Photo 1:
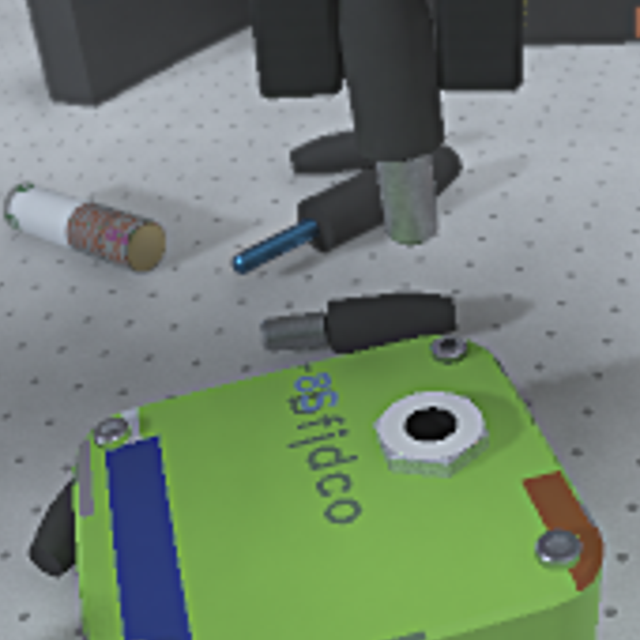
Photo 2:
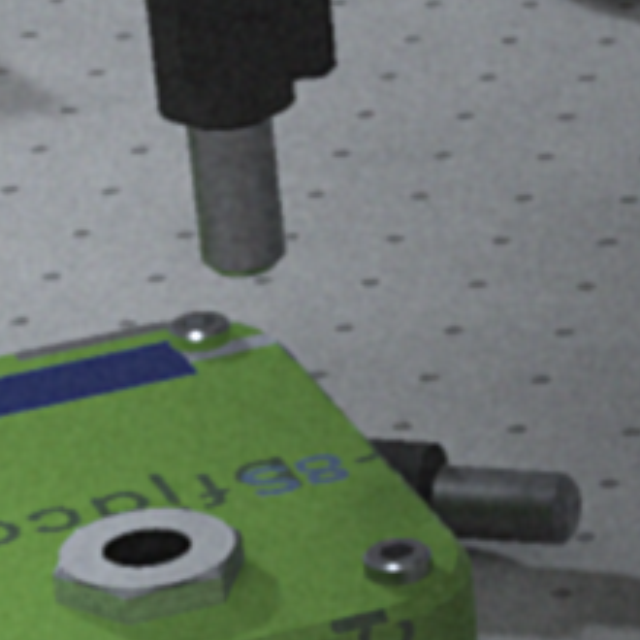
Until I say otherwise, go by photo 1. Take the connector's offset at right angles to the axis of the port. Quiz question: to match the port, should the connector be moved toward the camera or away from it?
Toward it
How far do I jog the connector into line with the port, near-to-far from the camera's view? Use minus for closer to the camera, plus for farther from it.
-8.3 mm
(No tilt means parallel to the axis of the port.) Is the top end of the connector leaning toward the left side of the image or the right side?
Left side
